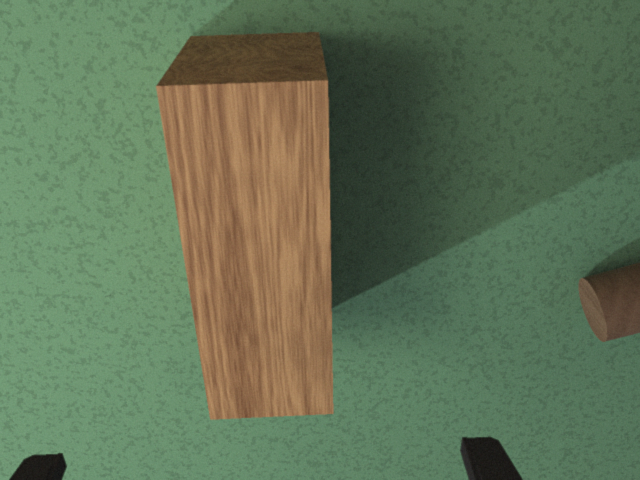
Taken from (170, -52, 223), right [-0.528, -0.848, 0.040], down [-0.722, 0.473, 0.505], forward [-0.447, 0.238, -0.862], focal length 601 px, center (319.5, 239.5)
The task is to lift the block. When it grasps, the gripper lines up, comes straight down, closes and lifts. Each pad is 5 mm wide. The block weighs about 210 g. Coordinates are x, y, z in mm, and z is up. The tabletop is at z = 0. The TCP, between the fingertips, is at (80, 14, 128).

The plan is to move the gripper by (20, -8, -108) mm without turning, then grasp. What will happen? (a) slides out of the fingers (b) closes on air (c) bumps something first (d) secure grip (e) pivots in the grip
d

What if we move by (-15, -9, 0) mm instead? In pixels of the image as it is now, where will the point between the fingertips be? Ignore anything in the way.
(335, 472)

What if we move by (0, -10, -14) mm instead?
(300, 388)

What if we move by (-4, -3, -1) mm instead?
(288, 450)

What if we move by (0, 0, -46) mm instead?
(271, 324)

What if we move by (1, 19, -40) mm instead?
(214, 365)

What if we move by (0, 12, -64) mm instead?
(242, 306)

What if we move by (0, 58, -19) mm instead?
(95, 478)
